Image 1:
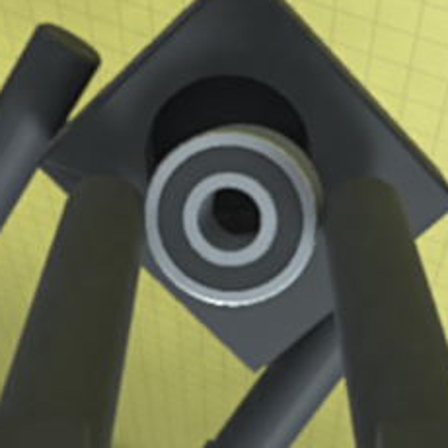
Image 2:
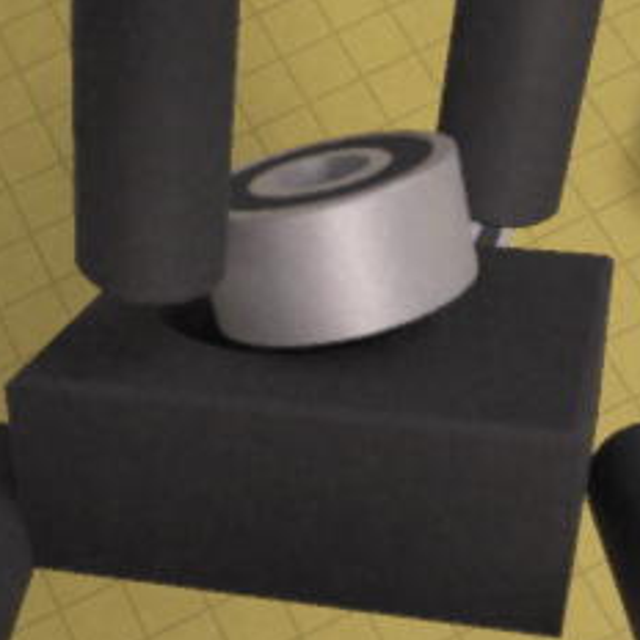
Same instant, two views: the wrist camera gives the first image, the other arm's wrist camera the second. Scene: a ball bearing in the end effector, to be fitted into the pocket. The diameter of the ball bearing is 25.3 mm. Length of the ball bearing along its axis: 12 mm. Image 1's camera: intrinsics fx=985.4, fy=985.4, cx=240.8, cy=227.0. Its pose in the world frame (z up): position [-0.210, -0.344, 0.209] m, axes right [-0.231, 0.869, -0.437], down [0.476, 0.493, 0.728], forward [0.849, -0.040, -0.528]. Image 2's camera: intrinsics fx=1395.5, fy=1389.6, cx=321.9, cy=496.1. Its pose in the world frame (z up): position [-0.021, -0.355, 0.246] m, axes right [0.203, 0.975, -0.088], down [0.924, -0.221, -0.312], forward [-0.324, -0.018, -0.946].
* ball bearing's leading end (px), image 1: (242,206)
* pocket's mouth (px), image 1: (227,157)
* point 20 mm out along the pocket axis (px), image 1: (225,196)
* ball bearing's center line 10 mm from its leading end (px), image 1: (231,217)
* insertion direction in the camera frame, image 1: [0.01, -0.33, 0.94]
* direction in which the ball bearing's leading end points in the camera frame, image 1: [0.16, -0.18, 0.97]
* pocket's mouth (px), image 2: (287,301)
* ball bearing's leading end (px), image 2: (346,291)
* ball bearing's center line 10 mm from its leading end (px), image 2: (323,191)
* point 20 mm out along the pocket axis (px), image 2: (284,99)
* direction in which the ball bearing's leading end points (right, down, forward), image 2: [0.22, 0.87, 0.45]
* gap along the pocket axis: 0.0029 m
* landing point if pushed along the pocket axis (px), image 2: (346,319)
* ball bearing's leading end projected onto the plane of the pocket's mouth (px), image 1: (242,200)

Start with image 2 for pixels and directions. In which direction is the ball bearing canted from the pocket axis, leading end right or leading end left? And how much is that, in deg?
right, 12 deg

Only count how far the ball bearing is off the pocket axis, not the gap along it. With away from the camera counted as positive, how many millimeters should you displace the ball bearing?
4.8 mm

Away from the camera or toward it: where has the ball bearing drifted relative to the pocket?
Toward it

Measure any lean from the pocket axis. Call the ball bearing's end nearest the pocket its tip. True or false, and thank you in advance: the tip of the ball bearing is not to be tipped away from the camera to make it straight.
False
